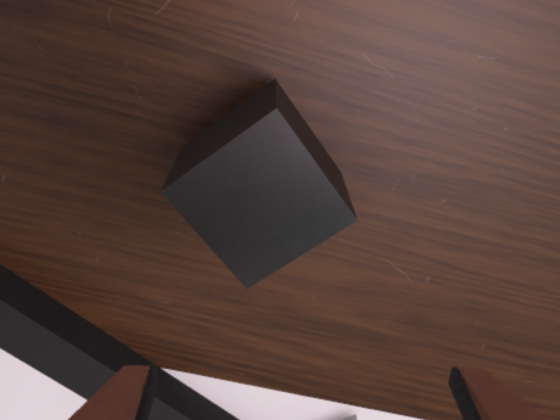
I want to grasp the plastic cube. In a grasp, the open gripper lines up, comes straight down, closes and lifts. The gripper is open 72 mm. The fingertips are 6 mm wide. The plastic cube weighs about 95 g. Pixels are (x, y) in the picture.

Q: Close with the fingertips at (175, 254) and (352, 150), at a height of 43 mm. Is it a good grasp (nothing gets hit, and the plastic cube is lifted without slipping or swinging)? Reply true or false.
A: true
